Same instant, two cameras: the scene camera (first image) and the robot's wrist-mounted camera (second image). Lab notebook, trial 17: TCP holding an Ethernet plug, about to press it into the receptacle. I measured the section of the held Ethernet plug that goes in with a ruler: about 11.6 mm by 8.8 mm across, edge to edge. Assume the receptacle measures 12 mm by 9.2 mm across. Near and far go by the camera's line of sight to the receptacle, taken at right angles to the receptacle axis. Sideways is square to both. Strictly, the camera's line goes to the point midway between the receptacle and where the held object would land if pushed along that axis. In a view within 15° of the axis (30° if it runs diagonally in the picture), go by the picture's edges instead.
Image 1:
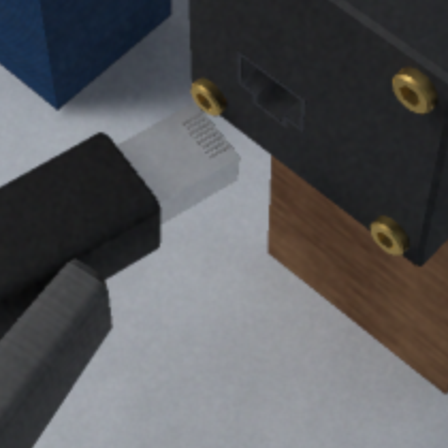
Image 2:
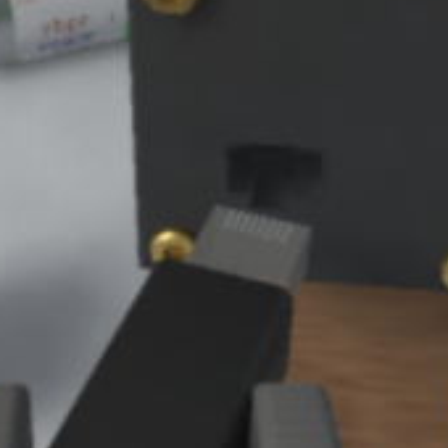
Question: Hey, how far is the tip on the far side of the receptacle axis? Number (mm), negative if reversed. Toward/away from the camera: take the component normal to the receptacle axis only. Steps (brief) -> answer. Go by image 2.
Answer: Image 2: tip at (261, 237), receptacle at (272, 173)
Image 1: tip at (217, 140), receptacle at (270, 91)
Let g be the gap along the axis, d the offset away from image 2's camera, and s the offset to the right in image 2
s ≈ -0.4 mm
In image 2 it looks 7.7 mm out along the axis: 0.6 g + 0.8 d = 7.7
In image 1 it looks 10.8 mm out along the axis: 0.9 g + 0.41 d - 0.15 s = 10.8
Solving: g = 11.5 mm, d = 1.0 mm
Final answer: 1.0

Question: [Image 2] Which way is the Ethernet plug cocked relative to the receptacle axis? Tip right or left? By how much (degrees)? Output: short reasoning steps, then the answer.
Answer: Tip at (261, 237)
30 mm back along its center line: (176, 410)
If it were straight, that would be at (238, 426)
The difference has a component of 64.0 px left
At about 9.98 px/mm, that's 64.0 / 9.98 = 6.4 mm
Its back end leans asin(6.4 / 30) = 12° that way, so its tip points right
Final answer: Right, 12 degrees

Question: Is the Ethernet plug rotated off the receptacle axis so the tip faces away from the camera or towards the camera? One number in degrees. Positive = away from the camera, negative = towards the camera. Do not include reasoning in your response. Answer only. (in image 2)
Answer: 1

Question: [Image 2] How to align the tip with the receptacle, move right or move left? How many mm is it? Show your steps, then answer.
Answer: Tip at (261, 237), receptacle at (272, 173)
Gap along the axis ≈ 11.4 mm
Pushed straight in, it lands at (268, 179)
Its miss has a component of 3.1 px left
Scale that way ≈ 8.01 px/mm
Offset = 3.1 / 8.01 = 0.4 mm
Final answer: Right, 0.4 mm
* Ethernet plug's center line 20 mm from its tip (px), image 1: (103, 205)
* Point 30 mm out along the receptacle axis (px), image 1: (131, 218)
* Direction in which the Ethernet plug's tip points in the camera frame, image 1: [0.81, -0.46, 0.37]
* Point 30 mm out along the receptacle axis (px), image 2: (252, 340)
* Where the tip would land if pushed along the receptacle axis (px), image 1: (268, 93)

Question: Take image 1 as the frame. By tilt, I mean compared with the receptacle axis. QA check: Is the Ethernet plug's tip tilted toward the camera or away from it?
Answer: The tip is tilted 4° toward the camera.
